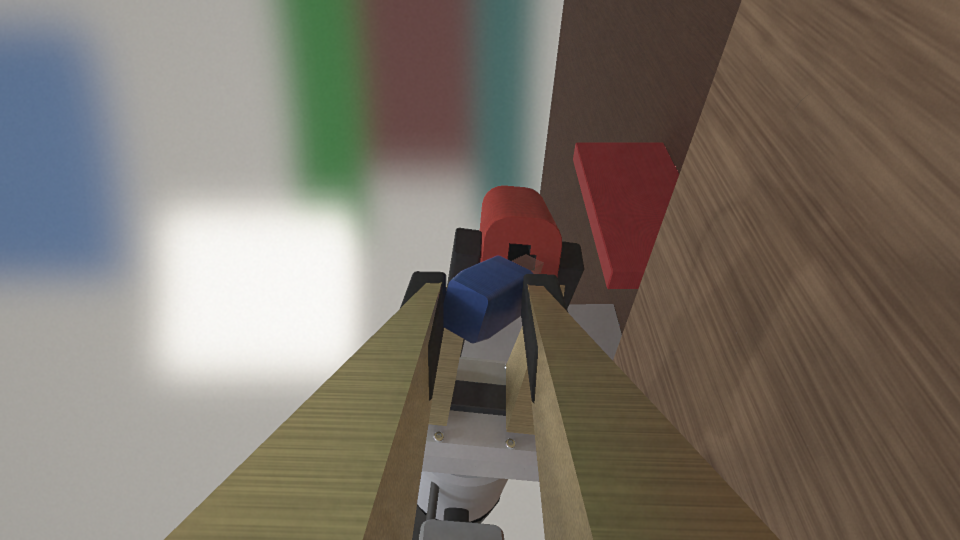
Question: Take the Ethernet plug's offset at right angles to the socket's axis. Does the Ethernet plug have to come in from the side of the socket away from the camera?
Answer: Yes
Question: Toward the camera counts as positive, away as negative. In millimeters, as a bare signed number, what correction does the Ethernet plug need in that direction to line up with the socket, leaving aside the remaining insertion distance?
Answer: 2
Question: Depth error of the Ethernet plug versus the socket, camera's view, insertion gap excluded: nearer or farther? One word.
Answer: farther
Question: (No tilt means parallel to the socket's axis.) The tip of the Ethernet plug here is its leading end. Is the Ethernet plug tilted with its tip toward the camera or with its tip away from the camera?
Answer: It's tilted 14° with its tip away from the camera.
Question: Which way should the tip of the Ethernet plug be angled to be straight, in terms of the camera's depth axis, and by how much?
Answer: Toward the camera, 14°
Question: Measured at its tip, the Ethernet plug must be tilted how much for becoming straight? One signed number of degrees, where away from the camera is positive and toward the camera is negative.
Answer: -14°
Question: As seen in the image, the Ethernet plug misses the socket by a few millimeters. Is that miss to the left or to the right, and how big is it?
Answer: To the right, 3 mm
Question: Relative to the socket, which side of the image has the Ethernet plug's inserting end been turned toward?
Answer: Right
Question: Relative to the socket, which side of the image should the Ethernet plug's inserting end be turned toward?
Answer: Left
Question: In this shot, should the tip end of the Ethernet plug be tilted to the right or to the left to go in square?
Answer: It should be tilted to the left.
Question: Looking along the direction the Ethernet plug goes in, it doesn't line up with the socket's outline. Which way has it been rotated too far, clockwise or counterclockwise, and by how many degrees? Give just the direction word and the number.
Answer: clockwise 11
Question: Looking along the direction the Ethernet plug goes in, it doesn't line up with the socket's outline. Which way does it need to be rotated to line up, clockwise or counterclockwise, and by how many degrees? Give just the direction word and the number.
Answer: counterclockwise 11
